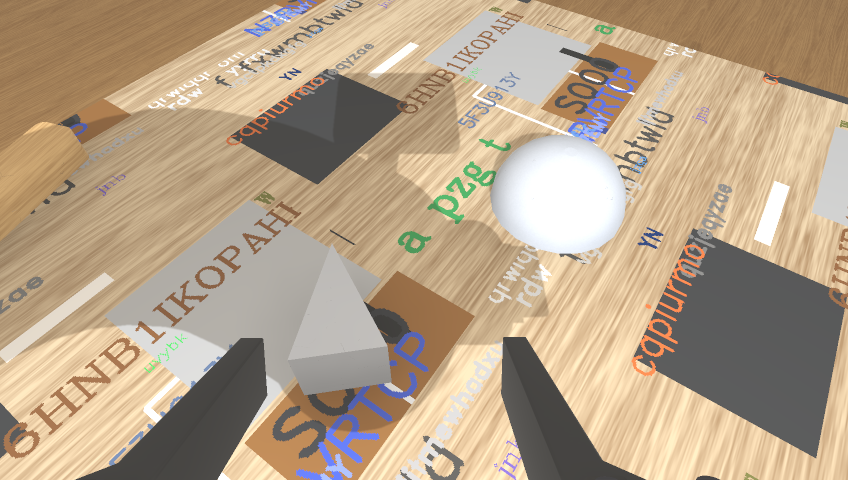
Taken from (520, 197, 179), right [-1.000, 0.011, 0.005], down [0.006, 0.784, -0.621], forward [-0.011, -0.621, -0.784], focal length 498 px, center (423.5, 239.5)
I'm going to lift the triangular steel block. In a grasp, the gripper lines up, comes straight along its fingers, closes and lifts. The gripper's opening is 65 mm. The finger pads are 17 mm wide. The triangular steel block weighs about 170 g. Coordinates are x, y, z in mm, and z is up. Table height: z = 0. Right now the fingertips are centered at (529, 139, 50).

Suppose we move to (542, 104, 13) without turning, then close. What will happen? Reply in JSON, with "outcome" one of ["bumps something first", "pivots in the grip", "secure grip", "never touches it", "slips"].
{"outcome": "secure grip"}

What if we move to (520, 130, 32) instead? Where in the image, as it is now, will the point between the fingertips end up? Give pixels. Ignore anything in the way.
(418, 363)

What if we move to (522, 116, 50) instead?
(411, 296)

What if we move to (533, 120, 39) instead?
(377, 323)

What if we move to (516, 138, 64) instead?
(432, 339)
